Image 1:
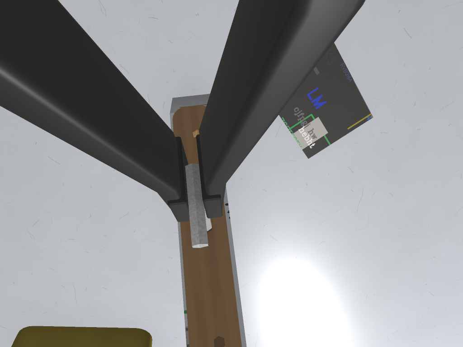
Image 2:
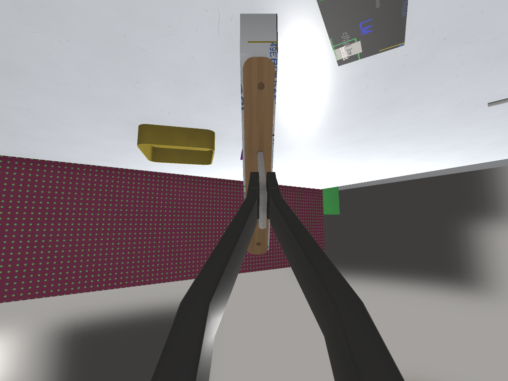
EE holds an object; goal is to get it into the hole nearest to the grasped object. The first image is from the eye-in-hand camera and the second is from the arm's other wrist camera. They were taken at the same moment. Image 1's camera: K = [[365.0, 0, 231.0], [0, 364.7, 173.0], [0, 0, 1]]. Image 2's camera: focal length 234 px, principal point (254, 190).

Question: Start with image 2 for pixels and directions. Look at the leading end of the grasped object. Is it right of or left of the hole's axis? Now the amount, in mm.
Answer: 0.1 mm right

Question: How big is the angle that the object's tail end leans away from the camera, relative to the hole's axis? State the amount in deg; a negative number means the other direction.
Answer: 0

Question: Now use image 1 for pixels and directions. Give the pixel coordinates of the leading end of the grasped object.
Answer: (206, 226)

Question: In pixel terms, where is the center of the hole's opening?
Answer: (207, 227)

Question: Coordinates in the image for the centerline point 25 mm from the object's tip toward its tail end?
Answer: (203, 211)

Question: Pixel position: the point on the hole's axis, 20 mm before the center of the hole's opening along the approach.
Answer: (203, 215)

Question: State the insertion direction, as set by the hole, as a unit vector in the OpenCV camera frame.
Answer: [0.01, 0.38, 0.92]

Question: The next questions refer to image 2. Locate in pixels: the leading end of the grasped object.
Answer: (260, 153)

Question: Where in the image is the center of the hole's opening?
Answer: (260, 153)

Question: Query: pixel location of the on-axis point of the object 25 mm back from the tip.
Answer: (261, 166)

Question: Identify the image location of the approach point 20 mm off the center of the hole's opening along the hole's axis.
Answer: (260, 163)

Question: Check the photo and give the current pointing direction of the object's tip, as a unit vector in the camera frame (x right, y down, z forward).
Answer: [0.00, -0.52, 0.85]

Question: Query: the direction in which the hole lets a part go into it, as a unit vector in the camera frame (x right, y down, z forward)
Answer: [0.00, -0.52, 0.85]

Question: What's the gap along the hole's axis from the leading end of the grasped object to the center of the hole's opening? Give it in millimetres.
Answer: 1.8 mm

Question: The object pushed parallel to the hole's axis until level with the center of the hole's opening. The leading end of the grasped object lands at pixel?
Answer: (260, 153)

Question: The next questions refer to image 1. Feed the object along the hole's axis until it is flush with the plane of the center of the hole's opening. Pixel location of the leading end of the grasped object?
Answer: (207, 227)
